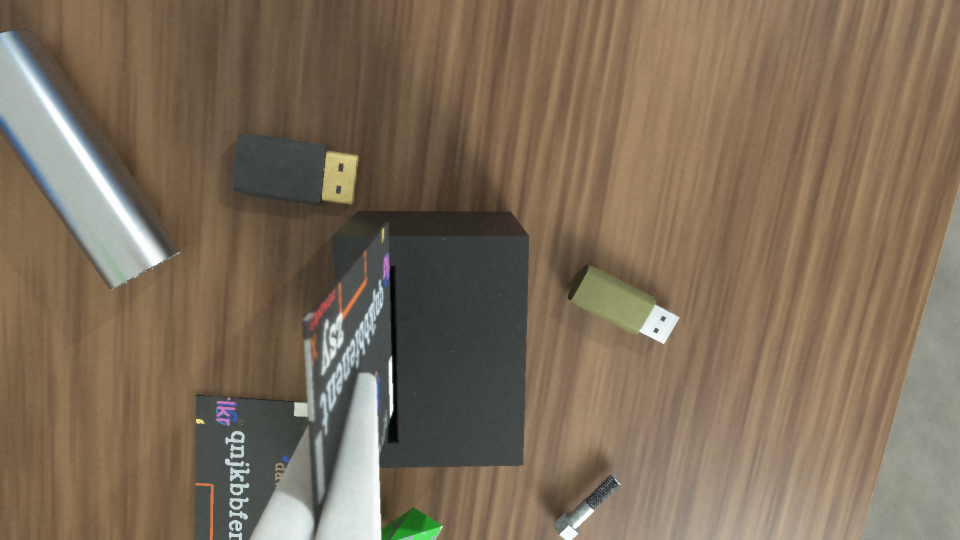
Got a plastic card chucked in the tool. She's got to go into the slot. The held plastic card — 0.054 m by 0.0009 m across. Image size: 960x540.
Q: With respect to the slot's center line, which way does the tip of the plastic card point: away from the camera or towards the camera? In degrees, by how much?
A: towards, 2°
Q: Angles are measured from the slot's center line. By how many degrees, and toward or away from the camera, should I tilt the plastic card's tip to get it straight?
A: 2 degrees, away from the camera.
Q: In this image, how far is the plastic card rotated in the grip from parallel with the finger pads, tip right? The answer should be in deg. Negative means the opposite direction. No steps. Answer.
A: 0
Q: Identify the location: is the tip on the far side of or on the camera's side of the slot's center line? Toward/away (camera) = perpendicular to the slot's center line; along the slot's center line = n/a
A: camera's side
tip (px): [389, 318]
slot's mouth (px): [390, 357]
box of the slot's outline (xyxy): [383, 266, 397, 443]
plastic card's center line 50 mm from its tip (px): [357, 393]
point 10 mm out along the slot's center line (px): [387, 369]
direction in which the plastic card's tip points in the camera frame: [0.00, -0.23, 0.97]
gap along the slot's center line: 14 mm
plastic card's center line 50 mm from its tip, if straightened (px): [368, 389]
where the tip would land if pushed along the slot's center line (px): [393, 305]
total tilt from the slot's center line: 3°
